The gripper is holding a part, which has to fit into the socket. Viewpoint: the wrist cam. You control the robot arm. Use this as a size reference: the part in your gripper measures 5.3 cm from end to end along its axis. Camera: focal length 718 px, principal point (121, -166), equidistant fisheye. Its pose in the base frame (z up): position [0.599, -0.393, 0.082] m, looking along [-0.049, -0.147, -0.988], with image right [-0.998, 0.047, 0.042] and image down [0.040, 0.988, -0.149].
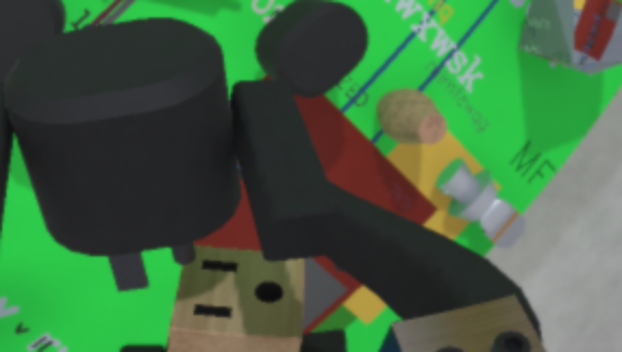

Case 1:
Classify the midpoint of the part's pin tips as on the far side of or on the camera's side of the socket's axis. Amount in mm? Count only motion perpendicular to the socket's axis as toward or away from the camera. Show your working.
Tip at (156, 262), socket at (240, 290)
Gap along the axis ≈ 5.5 mm
Pushed straight in, it lands at (156, 278)
Its miss has a component of 8.1 px away from the camera
Scale that way ≈ 3.55 px/mm
Offset = 8.1 / 3.55 = 2.3 mm
Final answer: Far side, 2.3 mm

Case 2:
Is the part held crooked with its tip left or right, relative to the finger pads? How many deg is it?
Right, 11°

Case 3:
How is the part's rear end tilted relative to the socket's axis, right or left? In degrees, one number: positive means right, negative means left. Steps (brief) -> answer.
Tip at (156, 262)
50 mm back along its center line: (112, 71)
If it were straight, that would be at (157, 76)
The difference has a component of 46.4 px left
At about 5.87 px/mm, that's 46.4 / 5.87 = 7.9 mm
Its rear end leans asin(7.9 / 50) = 9° that way, so its tip points right
Final answer: -9

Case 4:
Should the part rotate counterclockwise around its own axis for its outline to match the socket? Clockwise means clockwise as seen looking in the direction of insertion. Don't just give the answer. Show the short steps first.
Across its tip, its midline runs from (117, 268) to (195, 256)
Matched to the socket, that would run from (118, 261) to (195, 263)
So it's rolled about 14° counterclockwise
Final answer: No

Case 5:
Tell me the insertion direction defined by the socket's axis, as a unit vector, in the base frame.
[0.00, 0.91, -0.43]

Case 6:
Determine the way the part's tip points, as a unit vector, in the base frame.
[-0.15, 0.92, -0.36]

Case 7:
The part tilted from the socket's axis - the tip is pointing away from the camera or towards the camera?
Towards

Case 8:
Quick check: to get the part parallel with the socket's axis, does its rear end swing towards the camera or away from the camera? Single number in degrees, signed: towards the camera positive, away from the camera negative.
2

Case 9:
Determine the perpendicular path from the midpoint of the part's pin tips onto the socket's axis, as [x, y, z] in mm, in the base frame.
[-17.1, 2.4, 5.1]

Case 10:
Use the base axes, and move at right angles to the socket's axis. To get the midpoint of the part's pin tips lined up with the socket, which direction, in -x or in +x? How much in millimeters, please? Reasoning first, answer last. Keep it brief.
Move right ≈ 17.8 mm, along [-0.98, 0.08, 0.17]
Move away from the camera ≈ -2.3 mm, along [-0.19, -0.42, -0.89]
x: 17.8 × -0.98 + -2.3 × -0.19 = -17.0 mm
Final answer: -x, 17.0 mm

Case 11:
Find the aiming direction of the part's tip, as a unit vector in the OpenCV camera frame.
[0.18, 0.96, 0.23]

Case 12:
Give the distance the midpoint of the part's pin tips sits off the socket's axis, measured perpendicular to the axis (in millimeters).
18.0 mm
